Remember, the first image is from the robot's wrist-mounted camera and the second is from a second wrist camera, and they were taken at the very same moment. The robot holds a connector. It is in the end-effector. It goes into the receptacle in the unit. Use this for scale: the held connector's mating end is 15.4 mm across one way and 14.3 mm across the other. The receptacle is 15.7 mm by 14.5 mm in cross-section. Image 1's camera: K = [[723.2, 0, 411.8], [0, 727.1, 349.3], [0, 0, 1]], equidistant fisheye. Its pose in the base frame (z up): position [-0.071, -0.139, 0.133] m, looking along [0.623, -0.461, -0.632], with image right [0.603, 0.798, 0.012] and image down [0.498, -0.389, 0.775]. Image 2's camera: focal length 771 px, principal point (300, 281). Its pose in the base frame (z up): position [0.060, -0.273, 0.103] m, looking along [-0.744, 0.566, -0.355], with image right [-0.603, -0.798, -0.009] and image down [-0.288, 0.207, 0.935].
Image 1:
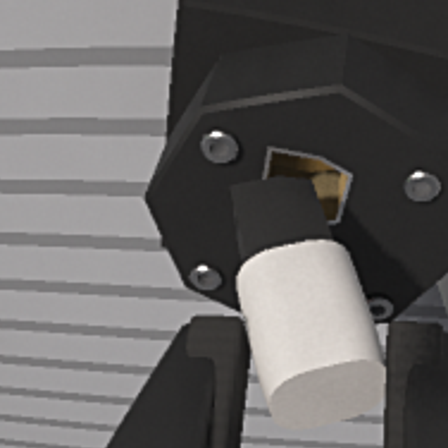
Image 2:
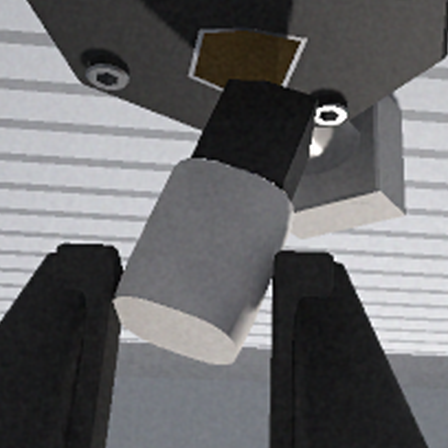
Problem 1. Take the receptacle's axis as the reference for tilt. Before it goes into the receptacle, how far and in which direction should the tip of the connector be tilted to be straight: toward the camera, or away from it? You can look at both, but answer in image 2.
5° toward the camera
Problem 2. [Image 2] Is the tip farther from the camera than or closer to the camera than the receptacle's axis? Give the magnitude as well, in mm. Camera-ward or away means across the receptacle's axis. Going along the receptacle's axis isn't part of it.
Farther, 2.1 mm
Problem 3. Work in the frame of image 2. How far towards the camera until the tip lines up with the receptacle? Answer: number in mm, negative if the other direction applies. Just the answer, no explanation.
2.1
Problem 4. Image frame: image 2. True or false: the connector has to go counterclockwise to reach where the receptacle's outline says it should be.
False.
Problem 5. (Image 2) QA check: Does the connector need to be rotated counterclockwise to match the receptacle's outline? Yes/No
No
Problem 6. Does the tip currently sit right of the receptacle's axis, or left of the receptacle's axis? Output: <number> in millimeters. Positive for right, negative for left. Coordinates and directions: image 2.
4.6
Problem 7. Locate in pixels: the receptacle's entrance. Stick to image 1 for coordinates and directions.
(303, 191)
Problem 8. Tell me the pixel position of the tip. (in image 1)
(273, 208)
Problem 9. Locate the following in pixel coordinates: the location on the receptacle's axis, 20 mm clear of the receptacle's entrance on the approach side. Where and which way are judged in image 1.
(292, 266)
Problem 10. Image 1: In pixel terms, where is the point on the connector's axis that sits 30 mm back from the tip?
(313, 344)
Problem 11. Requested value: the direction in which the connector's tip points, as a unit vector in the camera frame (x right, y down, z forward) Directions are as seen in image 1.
[-0.32, -0.80, 0.51]
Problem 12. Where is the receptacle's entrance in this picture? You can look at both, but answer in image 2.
(243, 63)
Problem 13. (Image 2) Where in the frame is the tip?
(271, 114)
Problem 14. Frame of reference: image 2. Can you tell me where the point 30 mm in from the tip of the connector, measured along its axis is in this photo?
(201, 273)
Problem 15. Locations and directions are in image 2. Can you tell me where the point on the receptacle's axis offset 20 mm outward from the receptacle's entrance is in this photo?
(239, 174)
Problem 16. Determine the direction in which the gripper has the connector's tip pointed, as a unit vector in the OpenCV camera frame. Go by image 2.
[0.31, -0.84, 0.44]
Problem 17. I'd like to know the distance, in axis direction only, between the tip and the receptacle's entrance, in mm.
7.8 mm
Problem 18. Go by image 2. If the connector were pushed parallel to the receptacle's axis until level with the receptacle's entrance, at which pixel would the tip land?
(272, 72)
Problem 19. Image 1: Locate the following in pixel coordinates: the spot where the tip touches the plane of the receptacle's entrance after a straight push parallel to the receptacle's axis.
(278, 181)
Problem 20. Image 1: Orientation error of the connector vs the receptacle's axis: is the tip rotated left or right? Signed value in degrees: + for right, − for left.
-19
